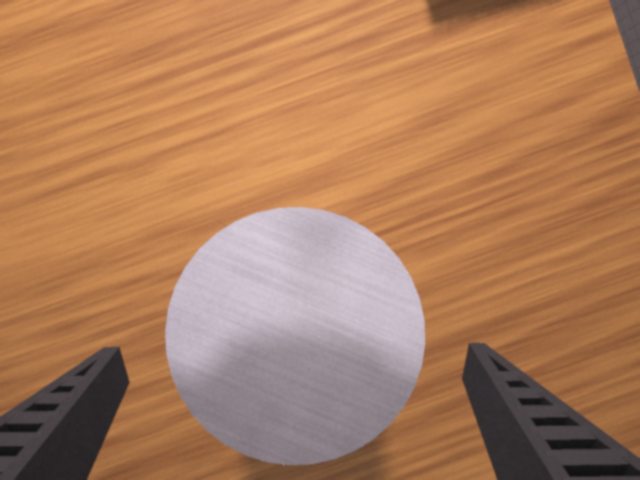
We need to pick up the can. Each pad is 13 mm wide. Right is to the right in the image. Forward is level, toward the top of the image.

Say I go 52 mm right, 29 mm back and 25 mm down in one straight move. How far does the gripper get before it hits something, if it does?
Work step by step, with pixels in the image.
Path of the gripper's tip: (295, 363) to (448, 420)
Height above the table: 109 mm to 84 mm
After 26 mm, a finger hits the can at (206, 375).
Answer: About 26 mm
